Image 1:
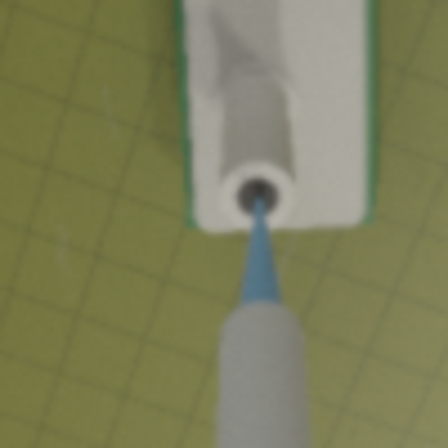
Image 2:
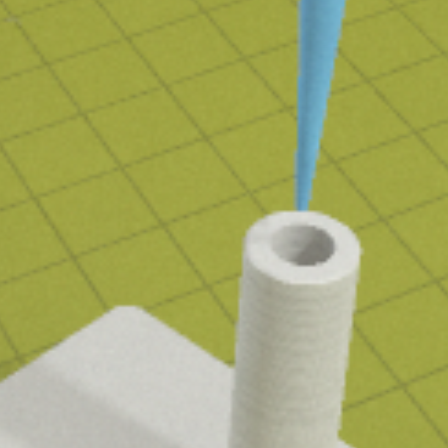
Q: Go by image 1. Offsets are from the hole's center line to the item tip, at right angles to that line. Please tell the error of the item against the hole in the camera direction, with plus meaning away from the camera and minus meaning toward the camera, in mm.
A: -1.0 mm
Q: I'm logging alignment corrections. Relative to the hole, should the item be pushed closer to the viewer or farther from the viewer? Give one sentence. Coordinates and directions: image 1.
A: It should be pushed farther from the viewer.
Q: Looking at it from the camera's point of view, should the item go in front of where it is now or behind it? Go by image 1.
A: behind
